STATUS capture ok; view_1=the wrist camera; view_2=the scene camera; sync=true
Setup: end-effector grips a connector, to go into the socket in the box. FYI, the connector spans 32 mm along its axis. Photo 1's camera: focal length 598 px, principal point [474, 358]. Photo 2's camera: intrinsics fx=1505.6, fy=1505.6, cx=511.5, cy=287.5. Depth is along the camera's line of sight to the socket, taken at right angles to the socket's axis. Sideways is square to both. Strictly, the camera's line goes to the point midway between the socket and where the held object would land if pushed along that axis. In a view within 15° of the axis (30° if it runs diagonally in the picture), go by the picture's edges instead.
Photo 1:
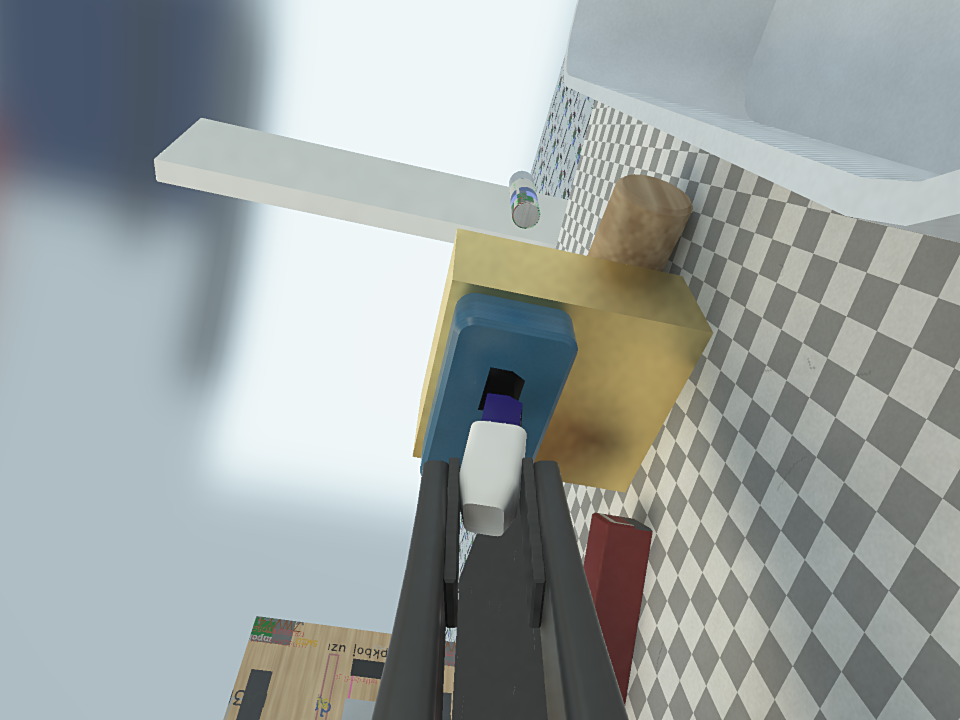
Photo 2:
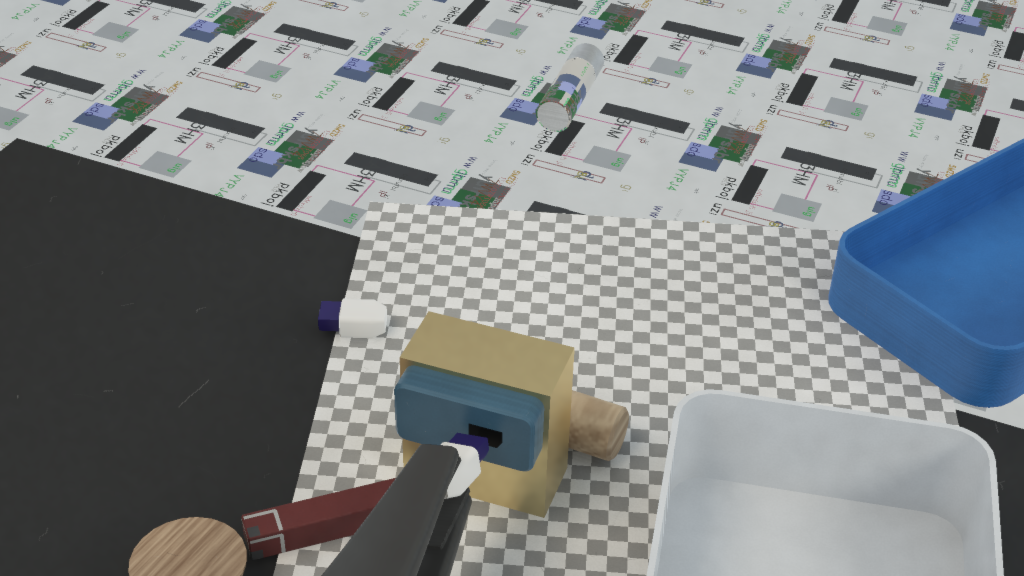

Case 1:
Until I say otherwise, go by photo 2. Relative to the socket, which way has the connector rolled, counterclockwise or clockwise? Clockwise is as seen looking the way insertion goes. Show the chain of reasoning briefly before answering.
Across its tip, its midline runs from [459, 441] to [489, 447]
Matched to the socket, that would run from [458, 438] to [489, 450]
So it's rolled about 13° counterclockwise
Answer: counterclockwise
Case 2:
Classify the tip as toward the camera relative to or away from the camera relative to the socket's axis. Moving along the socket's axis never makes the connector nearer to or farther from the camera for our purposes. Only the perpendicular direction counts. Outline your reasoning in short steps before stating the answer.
Photo 2: tip at [474, 444], socket at [485, 436]
Photo 1: tip at [504, 413], socket at [502, 392]
Let g be the gap along the axis, d the offset away from photo 2's camera, and s the offset to the right in photo 2
s ≈ -2.5 mm
In photo 2 it looks 4.9 mm out along the axis: 0.74 g + 0.67 d = 4.9
In photo 1 it looks 0.5 mm across the axis (right is positive): 0.82 d + 0.57 s = 0.5
Solving: g = 4.5 mm, d = 2.3 mm
Answer: away
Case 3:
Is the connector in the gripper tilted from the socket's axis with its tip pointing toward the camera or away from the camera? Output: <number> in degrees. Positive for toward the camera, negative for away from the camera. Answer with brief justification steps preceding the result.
If it were straight, the connector would be seen about 49° from end-on
It's seen about 45° from end-on
Its tail end leans 49 - 45 = 4° toward the camera, so its tip points away from the camera
Answer: -4
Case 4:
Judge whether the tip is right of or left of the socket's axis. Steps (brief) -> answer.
Tip at [474, 444], socket at [485, 436]
Gap along the axis ≈ 4.5 mm
Pushed straight in, it lands at [478, 437]
Its miss has a component of 6.2 px left
Scale that way ≈ 2.49 px/mm
Offset = 6.2 / 2.49 = 2.5 mm
Answer: left
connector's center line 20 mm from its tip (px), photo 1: [492, 476]
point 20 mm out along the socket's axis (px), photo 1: [503, 447]
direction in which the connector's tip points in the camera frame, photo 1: [0.18, -0.66, 0.73]
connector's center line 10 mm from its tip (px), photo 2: [461, 457]
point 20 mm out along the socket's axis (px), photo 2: [467, 470]
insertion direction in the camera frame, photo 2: [0.34, -0.59, 0.74]
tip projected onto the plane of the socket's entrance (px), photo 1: [504, 402]
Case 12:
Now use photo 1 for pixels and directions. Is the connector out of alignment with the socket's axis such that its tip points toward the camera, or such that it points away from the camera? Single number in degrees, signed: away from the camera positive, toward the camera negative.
-6
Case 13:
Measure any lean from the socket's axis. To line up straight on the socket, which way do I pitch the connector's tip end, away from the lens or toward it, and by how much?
Away from the lens, 6°
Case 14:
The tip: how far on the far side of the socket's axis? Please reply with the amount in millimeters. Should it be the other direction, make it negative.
3.4
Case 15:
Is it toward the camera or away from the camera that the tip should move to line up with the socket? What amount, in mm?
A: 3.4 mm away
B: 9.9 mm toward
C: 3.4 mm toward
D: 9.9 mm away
C
